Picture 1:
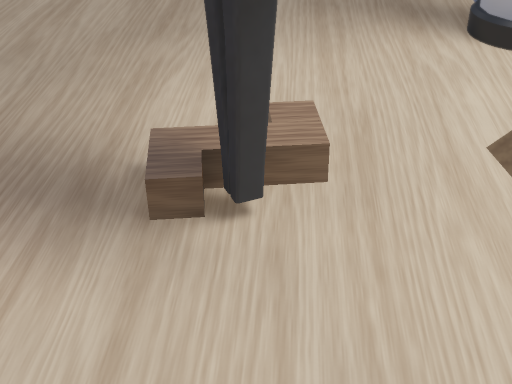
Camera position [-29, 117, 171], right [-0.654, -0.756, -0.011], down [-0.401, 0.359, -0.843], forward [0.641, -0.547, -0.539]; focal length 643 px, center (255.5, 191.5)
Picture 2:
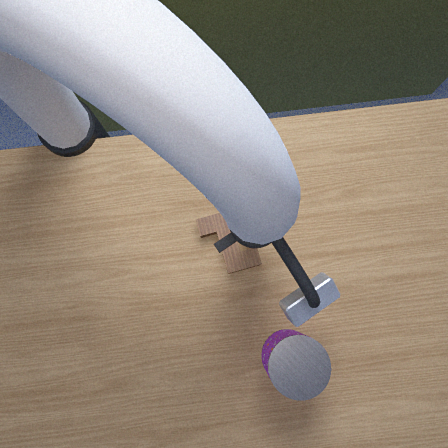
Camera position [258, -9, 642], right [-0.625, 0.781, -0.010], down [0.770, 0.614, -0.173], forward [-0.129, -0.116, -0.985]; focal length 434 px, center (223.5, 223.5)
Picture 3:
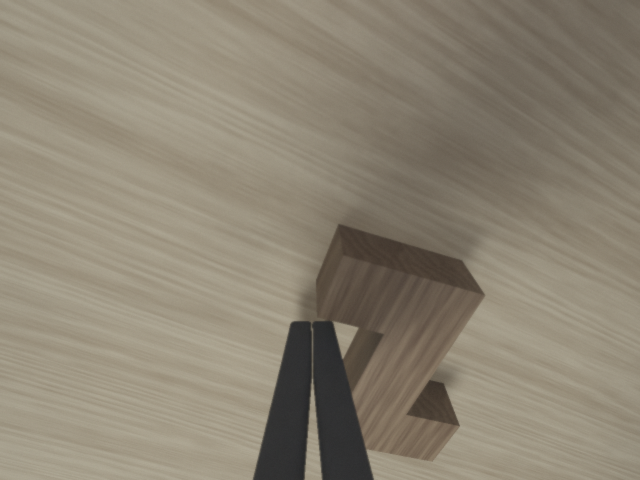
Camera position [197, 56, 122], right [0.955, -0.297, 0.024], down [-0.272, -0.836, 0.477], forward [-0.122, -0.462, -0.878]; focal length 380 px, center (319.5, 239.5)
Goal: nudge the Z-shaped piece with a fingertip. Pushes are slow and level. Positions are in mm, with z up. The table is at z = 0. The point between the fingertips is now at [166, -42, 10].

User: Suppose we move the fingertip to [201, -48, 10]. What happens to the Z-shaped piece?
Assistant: It slides, and turns clockwise by about 20° (seen from above).

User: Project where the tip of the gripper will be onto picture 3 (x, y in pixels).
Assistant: [401, 323]

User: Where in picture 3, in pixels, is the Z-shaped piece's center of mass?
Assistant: [390, 355]
